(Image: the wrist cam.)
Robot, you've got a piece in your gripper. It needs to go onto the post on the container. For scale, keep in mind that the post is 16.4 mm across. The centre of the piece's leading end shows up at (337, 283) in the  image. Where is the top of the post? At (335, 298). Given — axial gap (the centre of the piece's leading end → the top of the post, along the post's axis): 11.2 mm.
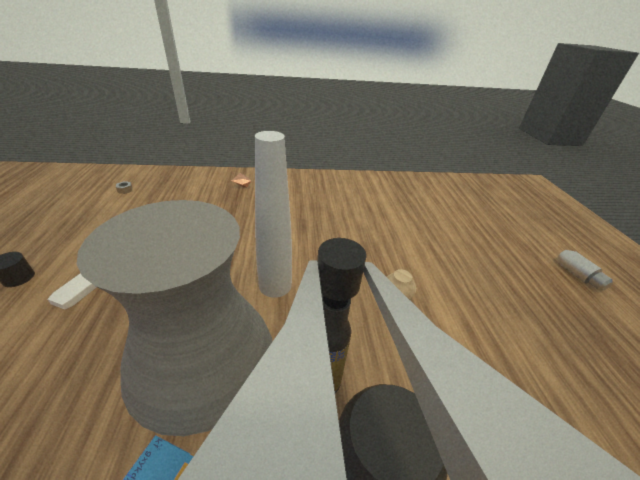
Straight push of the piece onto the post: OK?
Yes. It's lined up and straight, so slide it straight on.
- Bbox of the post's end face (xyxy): [320, 287, 351, 311]
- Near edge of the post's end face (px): (333, 311)
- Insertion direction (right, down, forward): [-0.06, 0.78, 0.62]
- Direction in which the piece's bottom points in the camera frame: [-0.06, 0.78, 0.62]
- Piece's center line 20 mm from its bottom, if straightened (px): (342, 253)
